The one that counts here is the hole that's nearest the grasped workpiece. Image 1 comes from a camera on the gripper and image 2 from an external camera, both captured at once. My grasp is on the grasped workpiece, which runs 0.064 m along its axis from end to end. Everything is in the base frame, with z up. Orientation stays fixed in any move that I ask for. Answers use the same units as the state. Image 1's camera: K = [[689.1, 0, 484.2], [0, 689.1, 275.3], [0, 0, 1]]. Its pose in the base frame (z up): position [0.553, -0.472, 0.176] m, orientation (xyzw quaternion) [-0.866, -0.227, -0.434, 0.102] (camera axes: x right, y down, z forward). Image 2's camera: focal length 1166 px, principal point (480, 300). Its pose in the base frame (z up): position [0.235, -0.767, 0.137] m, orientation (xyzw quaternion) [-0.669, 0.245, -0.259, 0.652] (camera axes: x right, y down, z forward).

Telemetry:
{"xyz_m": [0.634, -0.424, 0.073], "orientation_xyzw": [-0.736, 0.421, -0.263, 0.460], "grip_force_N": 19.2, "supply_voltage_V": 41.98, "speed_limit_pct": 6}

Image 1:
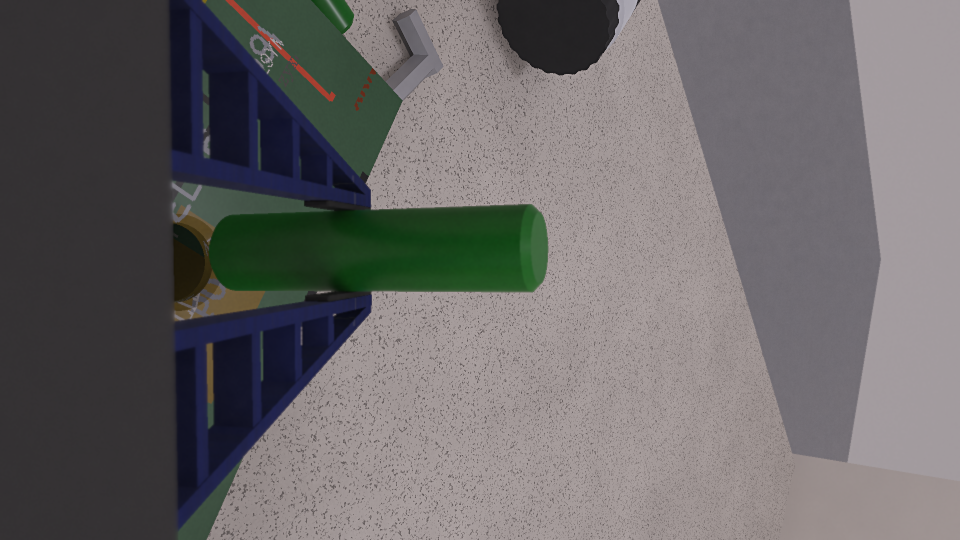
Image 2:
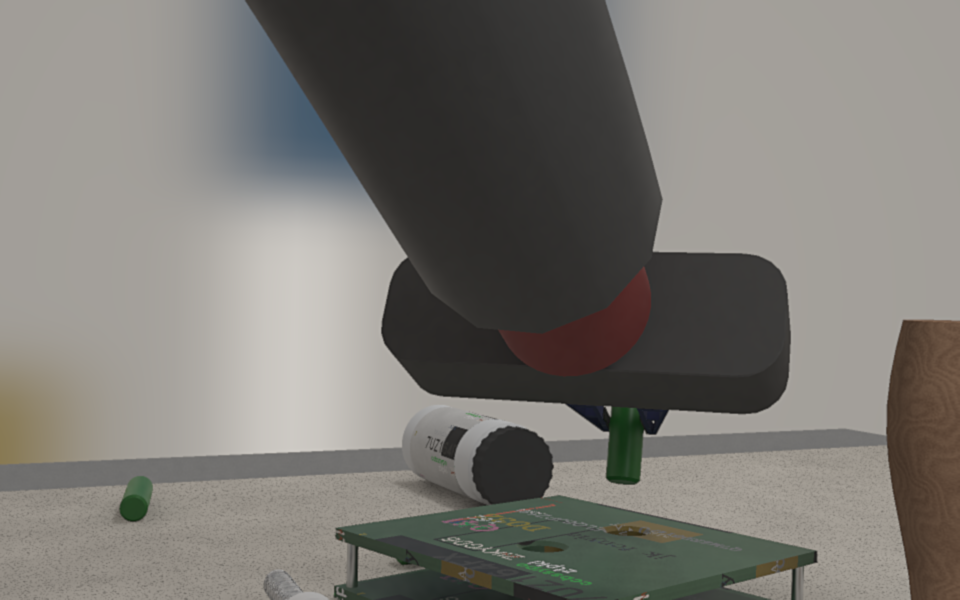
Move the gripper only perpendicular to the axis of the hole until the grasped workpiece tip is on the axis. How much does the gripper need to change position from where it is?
[0.002, -0.001, 0.000]
